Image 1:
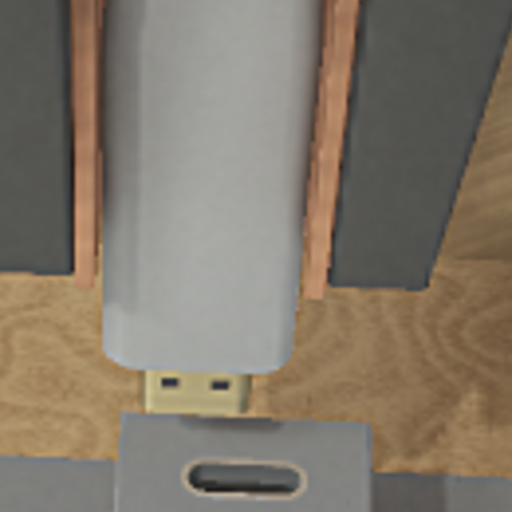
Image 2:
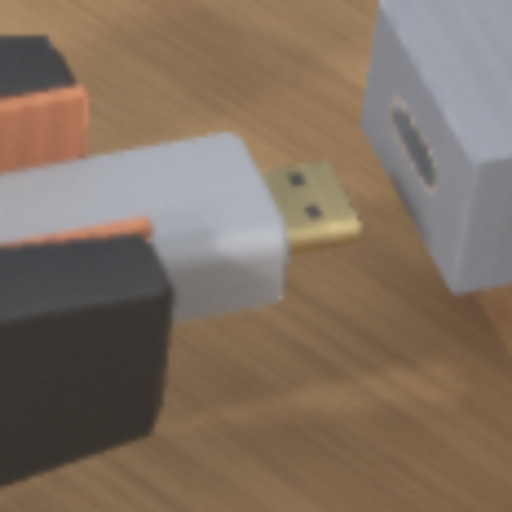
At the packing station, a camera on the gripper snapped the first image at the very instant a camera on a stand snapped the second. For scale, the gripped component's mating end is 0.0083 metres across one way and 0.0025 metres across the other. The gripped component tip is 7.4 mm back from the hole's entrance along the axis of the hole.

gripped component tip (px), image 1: (194, 404)
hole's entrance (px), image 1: (244, 479)
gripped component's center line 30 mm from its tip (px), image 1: (211, 53)
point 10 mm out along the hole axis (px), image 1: (252, 384)
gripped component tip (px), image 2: (343, 199)
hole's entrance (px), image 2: (413, 143)
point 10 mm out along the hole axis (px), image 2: (293, 166)
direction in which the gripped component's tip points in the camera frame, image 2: [0.97, -0.18, 0.18]
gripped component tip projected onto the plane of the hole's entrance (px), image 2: (433, 183)
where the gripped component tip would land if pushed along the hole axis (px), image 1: (190, 473)
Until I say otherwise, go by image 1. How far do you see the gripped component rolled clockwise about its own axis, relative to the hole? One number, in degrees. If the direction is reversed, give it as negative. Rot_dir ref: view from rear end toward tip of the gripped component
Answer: 0
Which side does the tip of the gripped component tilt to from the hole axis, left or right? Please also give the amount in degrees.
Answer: 0°
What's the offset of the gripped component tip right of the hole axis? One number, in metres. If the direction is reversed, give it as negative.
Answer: -0.004
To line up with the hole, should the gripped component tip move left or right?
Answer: right
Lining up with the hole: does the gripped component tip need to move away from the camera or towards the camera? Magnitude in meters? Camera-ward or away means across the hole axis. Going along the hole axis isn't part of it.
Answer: 0.000 m
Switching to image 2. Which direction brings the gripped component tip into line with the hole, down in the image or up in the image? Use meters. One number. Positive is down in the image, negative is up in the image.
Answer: -0.003
